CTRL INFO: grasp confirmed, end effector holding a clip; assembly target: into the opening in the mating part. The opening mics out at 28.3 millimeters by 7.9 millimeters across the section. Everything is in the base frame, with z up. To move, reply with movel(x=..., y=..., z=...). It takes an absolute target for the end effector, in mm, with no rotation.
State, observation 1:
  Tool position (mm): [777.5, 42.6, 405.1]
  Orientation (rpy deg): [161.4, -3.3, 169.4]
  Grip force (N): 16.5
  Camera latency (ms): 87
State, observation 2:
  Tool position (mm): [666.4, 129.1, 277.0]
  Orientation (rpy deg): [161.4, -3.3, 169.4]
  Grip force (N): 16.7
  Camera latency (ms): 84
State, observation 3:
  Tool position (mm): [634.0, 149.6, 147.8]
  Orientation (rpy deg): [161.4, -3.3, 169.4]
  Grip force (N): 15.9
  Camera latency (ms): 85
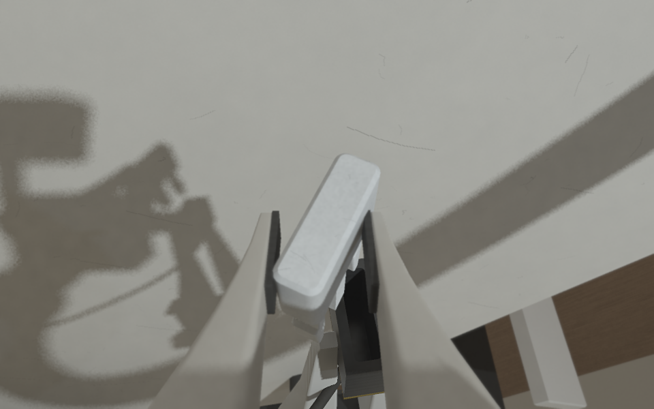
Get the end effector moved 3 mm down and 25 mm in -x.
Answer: movel(x=609.0, y=149.6, z=144.8)
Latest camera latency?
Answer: 85 ms
